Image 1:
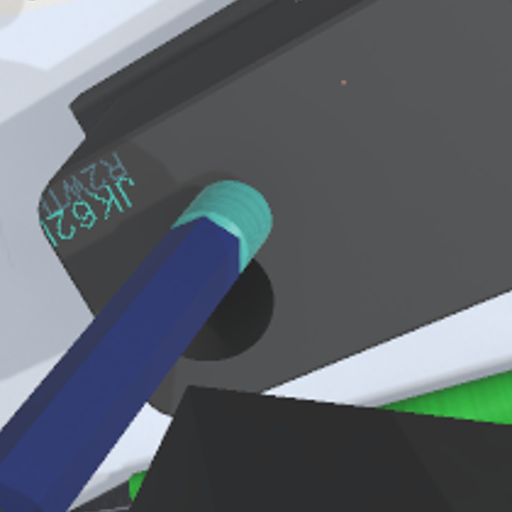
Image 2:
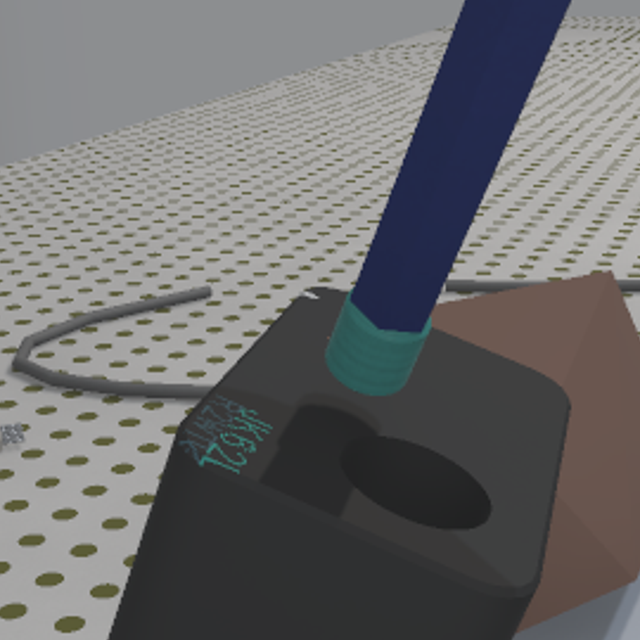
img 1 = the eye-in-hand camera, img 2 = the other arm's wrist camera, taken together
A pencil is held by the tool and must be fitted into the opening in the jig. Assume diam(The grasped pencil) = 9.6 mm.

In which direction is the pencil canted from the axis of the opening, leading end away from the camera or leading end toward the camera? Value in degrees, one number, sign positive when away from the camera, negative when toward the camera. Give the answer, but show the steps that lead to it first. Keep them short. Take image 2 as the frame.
If it were straight, the pencil would be seen about 67° from end-on
It's seen about 49° from end-on
Its rear end leans 67 - 49 = 18° toward the camera, so its leading end points away from the camera
Answer: 18
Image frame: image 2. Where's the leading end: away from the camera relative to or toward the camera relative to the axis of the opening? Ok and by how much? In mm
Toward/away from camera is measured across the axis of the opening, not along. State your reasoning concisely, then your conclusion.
Image 2: leading end at (364, 370), opening at (415, 480)
Image 1: leading end at (234, 213), opening at (205, 301)
Let g be the gap along the axis, d the offset away from image 2's camera, and s the offset to the right in image 2
s ≈ -9.5 mm
In image 2 it looks 8.9 mm out along the axis: 0.89 g + 0.45 d + 0.02 s = 8.9
In image 1 it looks -11.2 mm out along the axis: 0.37 g - 0.69 d + 0.62 s = -11.2
Solving: g = 5.0 mm, d = 10.4 mm
Answer: Away, 10.4 mm
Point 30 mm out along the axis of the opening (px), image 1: (171, 398)
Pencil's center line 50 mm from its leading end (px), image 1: (49, 448)
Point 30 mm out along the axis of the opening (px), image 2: (526, 221)
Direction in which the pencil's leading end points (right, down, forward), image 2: [-0.24, 0.72, 0.65]
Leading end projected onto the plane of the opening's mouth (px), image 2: (349, 408)
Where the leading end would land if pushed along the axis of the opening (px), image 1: (239, 201)
